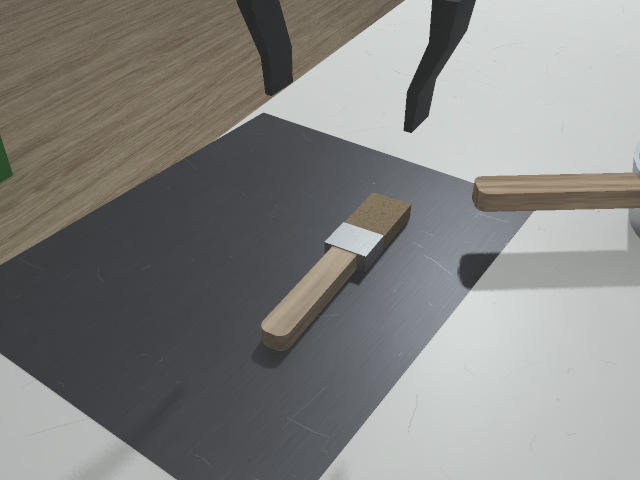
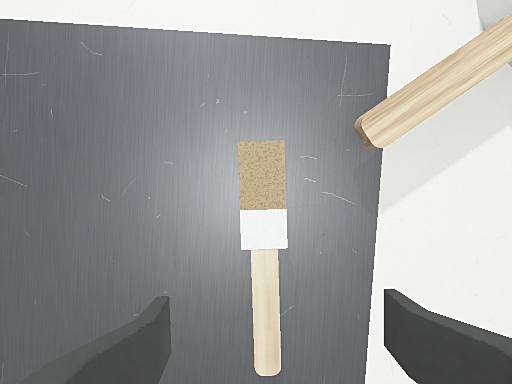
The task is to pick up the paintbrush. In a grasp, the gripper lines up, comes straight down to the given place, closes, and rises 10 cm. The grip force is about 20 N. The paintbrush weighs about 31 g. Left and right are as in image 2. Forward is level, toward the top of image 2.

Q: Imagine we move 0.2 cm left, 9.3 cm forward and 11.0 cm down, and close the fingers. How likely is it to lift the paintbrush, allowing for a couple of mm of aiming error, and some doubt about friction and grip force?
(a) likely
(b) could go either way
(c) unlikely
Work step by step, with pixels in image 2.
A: Open fingertips: [200, 118] and [322, 115]
Their height above the table: 0.6 cm
Way in: clear.
Between the pads: nothing. They close 0.5 cm to the side of it.
Answer: c
